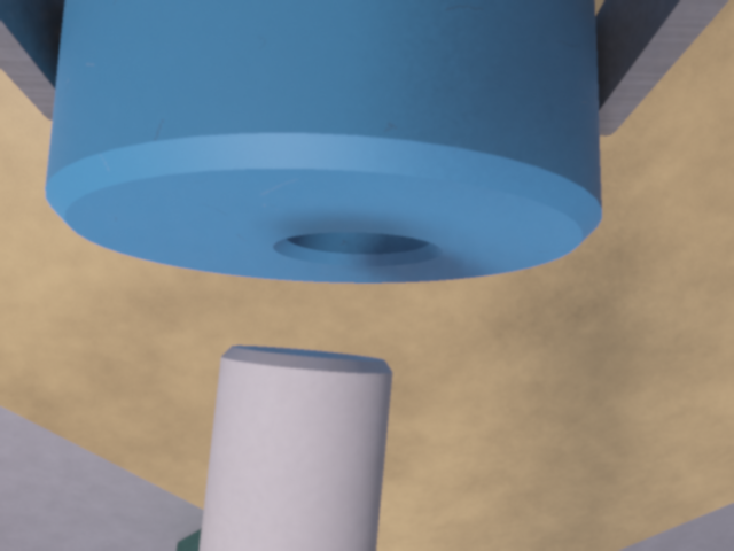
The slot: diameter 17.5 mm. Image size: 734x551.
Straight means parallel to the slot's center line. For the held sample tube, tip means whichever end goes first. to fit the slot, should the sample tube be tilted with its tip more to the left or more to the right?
left
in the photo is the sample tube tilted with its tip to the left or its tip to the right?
right
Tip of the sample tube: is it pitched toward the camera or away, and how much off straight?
Toward, 5°
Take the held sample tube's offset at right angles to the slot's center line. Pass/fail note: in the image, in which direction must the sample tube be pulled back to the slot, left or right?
Right
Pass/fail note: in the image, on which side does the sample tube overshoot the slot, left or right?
Left
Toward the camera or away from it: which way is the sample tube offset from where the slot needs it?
Toward
